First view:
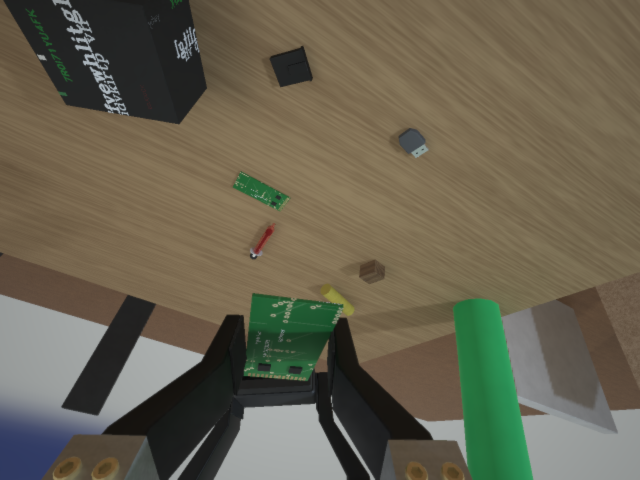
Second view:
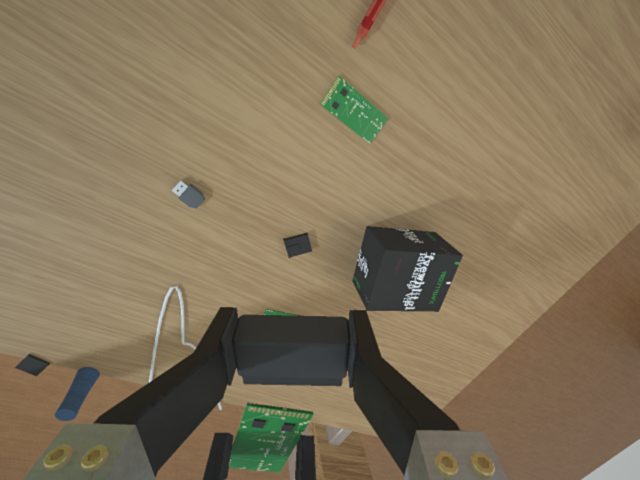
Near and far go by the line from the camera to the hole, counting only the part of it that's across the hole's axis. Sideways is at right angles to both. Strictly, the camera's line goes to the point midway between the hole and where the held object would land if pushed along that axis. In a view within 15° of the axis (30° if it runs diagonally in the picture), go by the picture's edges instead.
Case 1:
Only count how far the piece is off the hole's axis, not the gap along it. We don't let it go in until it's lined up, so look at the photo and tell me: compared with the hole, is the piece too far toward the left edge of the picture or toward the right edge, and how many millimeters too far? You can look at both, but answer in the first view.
Toward the right edge, 2 mm
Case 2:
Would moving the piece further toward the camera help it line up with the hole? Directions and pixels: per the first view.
No
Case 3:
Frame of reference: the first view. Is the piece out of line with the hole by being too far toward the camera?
Yes
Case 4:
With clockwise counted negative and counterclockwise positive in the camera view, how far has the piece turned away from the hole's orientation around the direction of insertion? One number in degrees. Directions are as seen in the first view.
-2°
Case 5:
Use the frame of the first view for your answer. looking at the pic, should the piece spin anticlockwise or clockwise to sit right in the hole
anticlockwise
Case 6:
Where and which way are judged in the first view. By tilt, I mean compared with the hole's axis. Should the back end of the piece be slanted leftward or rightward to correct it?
It should be slanted leftward.
